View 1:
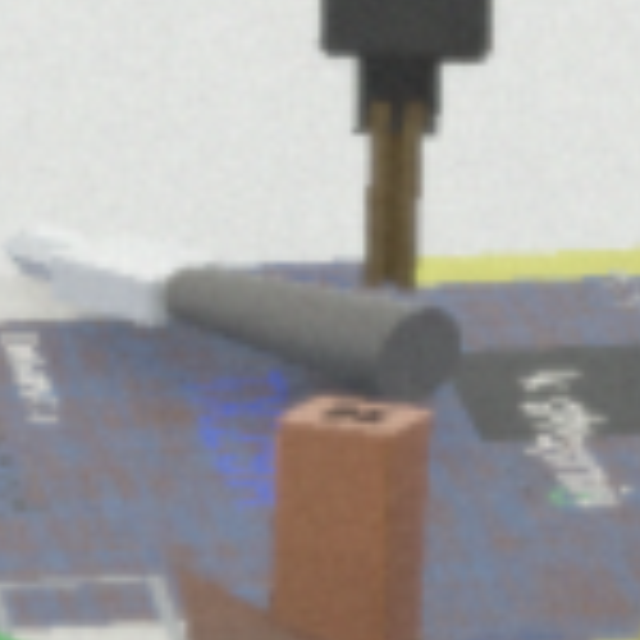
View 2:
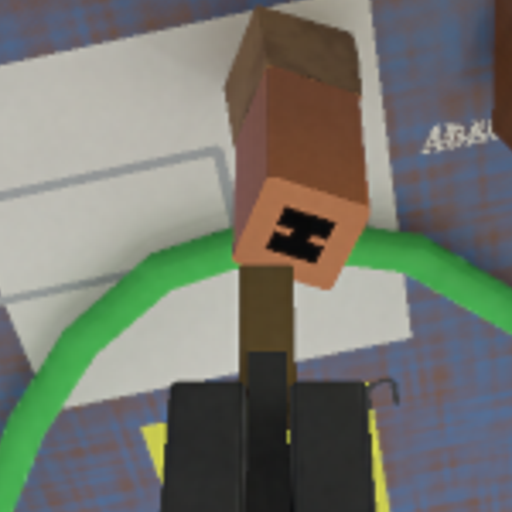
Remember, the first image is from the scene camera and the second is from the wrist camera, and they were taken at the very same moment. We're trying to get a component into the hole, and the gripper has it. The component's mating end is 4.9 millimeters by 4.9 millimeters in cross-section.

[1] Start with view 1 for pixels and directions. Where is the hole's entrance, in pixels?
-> (354, 414)
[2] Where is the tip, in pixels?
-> (389, 284)
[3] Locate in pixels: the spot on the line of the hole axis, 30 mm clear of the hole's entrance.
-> (369, 81)
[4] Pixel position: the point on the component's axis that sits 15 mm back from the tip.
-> (396, 118)
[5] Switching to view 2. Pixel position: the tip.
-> (266, 285)
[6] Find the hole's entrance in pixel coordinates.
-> (300, 235)
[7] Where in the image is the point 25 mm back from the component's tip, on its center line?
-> (267, 479)
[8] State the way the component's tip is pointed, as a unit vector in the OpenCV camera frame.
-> [-0.01, -0.72, 0.69]
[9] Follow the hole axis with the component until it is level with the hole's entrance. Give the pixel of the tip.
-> (266, 214)
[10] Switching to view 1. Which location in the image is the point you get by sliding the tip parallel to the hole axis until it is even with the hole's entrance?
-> (383, 408)
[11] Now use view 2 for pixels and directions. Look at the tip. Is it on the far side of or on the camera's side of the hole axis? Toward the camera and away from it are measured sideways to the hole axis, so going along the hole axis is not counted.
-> camera's side
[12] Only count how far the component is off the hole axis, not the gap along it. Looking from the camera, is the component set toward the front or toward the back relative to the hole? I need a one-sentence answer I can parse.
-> It is set toward the front.
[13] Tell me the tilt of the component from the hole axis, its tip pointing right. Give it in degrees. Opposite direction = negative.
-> 0
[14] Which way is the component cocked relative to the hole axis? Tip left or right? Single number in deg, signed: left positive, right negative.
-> 0
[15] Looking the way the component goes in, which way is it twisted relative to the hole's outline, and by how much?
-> Counterclockwise, 21°
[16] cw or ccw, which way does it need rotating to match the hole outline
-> cw
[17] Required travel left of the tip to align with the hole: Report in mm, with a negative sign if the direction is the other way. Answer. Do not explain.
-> -3
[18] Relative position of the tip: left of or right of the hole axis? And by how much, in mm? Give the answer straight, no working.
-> left, 3 mm
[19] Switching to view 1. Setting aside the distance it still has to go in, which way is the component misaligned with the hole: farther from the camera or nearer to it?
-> Farther
